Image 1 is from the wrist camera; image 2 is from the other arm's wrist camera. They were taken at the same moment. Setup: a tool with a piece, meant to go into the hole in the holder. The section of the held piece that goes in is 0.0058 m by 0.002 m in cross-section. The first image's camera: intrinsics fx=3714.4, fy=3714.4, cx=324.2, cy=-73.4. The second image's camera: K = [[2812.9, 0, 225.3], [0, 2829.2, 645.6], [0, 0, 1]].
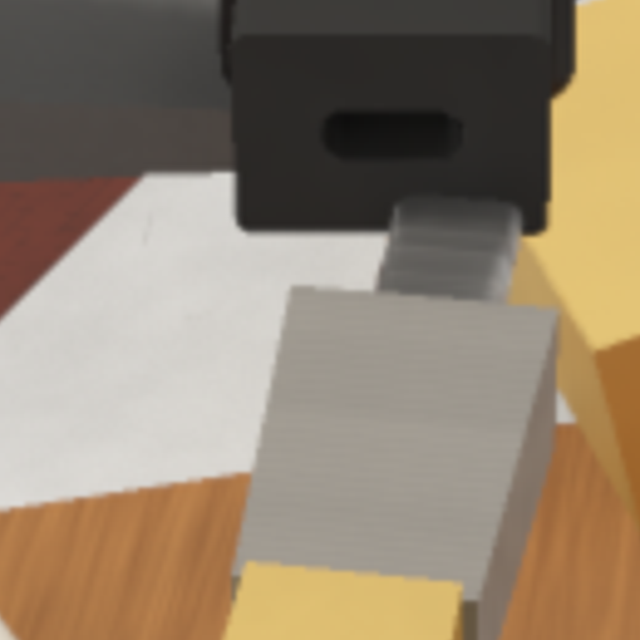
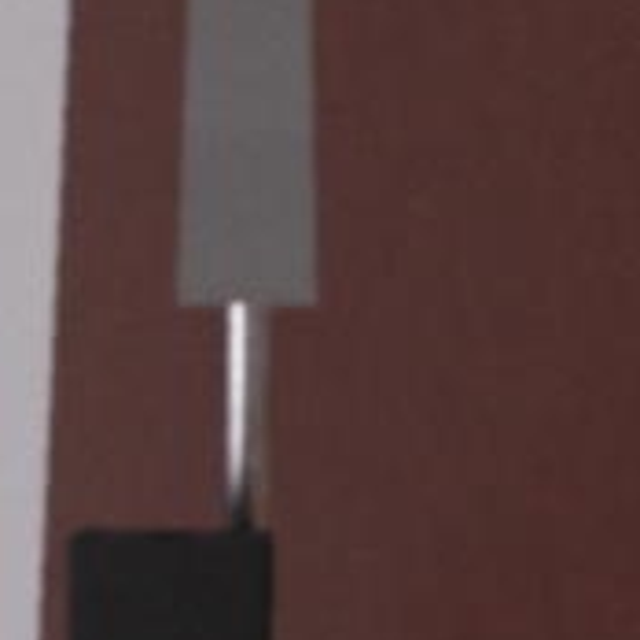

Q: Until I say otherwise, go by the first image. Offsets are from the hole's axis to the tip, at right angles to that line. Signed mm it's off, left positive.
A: -3.1 mm
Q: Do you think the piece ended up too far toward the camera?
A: No
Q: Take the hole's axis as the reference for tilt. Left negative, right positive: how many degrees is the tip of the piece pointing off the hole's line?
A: 7°
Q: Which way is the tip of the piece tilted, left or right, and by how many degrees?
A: Right, 7 degrees
